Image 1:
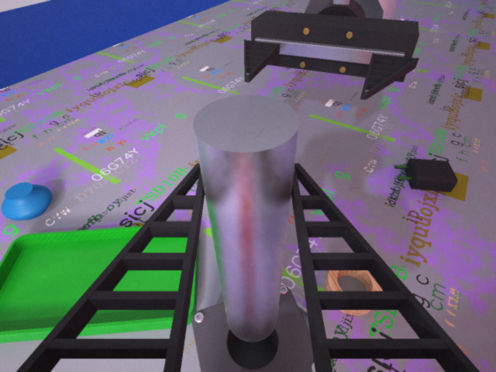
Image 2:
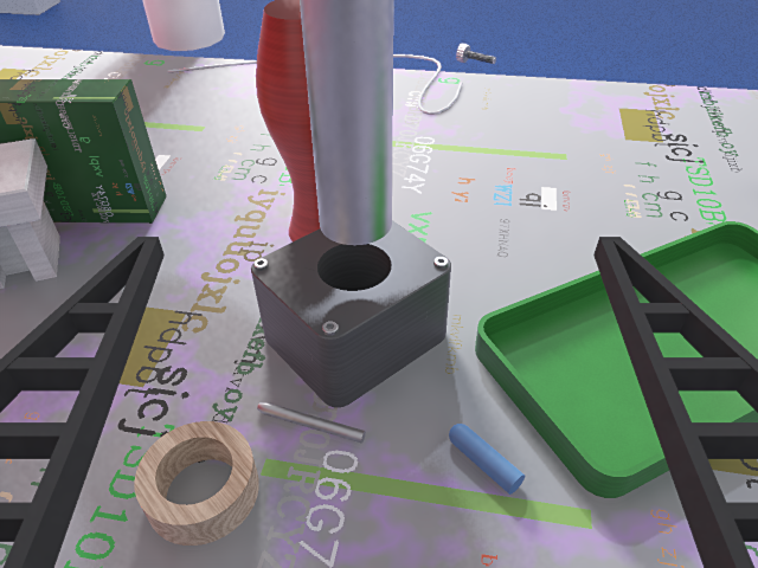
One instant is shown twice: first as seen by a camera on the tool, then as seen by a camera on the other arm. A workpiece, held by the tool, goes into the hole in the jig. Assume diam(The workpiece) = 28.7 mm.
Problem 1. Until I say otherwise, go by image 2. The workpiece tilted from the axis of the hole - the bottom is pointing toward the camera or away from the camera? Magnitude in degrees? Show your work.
Bottom at (355,222)
50 mm back along its center line: (351,105)
If it were straight, that would be at (349,105)
The difference has a component of 0.1 px away from the camera
At about 1.34 px/mm, that's 0.1 / 1.34 = 0.1 mm
Its back end leans asin(0.1 / 50) = 0° that way
So: 0 degrees
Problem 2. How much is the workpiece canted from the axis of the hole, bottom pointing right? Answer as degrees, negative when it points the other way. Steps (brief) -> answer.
Bottom at (355,222)
50 mm back along its center line: (351,105)
If it were straight, that would be at (349,105)
The difference has a component of 1.7 px right
At about 2.92 px/mm, that's 1.7 / 2.92 = 0.6 mm
Its back end leans asin(0.6 / 50) = 1° that way, so its bottom points left
So: -1
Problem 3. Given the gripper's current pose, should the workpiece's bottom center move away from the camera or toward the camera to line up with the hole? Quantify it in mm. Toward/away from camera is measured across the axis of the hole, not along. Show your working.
Image 2: bottom at (355,222), hole at (354,265)
Image 1: bottom at (252,315), hole at (252,340)
Let g be the gap along the axis, d the offset away from image 2's camera, and s the offset to the right in image 2
s ≈ 1.6 mm
In image 2 it looks 17.0 mm out along the axis: 0.76 g + 0.65 d = 17.0
In image 1 it looks 12.7 mm out along the axis: 0.31 g - 0.9 d + 0.29 s = 12.7
Solving: g = 26.3 mm, d = -4.6 mm
So: Away, 4.6 mm
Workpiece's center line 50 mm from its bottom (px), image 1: (250,269)
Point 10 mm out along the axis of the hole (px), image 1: (252,334)
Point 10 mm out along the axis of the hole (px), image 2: (353,247)
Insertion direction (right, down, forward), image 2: [0.02, 0.74, 0.67]
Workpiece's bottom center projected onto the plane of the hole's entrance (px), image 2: (358,272)
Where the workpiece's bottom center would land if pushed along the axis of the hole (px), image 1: (252,332)
